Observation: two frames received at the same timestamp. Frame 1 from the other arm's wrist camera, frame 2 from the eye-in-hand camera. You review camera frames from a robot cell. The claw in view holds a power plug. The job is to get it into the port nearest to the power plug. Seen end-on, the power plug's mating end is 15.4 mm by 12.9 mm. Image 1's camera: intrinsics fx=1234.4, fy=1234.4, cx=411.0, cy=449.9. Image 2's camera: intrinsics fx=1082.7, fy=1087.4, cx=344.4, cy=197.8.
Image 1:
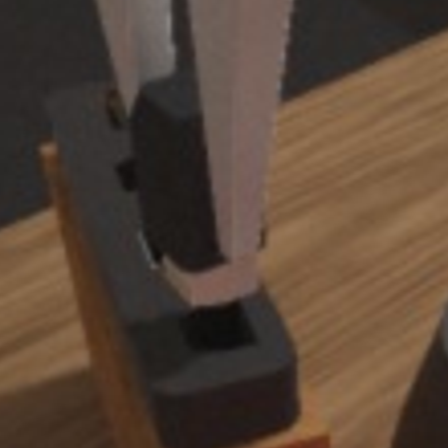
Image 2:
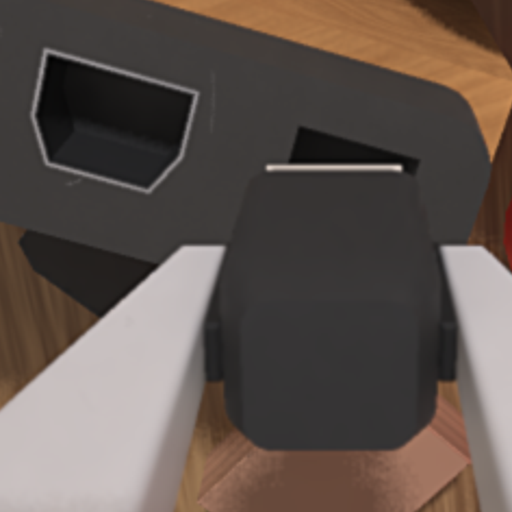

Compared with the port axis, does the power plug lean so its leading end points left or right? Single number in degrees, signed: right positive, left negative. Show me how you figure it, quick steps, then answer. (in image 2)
Leading end at (334, 217)
30 mm back along its center line: (331, 326)
If it were straight, that would be at (328, 336)
The difference has a component of 2.2 px right
At about 10.92 px/mm, that's 2.2 / 10.92 = 0.2 mm
Its tail end leans asin(0.2 / 30) = 0° that way
=> 0

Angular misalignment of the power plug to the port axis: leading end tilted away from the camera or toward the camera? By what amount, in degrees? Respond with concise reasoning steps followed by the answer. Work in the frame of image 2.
If it were straight, the power plug would be seen about 21° from end-on
It's seen about 19° from end-on
Its tail end leans 21 - 19 = 2° toward the camera, so its leading end points away from the camera
=> away, 2°

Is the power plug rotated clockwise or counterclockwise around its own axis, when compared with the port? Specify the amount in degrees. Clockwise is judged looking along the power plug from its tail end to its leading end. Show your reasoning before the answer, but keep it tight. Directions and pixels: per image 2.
Across its leading end, its midline runs from (268, 217) to (399, 217)
Matched to the port, that would run from (270, 200) to (396, 235)
So it's rolled about 16° counterclockwise
=> counterclockwise, 16°

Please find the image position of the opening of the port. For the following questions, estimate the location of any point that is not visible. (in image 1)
(216, 327)

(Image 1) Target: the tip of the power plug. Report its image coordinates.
(209, 282)

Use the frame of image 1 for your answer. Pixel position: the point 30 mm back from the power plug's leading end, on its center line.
(195, 143)

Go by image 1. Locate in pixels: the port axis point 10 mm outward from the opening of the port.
(210, 287)

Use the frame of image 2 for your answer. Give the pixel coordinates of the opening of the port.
(345, 191)

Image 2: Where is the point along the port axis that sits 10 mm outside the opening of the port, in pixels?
(344, 219)

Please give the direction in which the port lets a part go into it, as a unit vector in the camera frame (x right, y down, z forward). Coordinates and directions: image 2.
[0.01, -0.35, 0.94]

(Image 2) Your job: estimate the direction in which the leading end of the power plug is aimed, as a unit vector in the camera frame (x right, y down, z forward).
[0.00, -0.31, 0.95]

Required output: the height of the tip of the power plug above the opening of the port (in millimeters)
10.3 mm

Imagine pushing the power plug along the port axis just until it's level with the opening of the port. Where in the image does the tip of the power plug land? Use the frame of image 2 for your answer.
(335, 188)

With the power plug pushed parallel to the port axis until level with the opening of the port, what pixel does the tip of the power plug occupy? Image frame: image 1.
(214, 323)
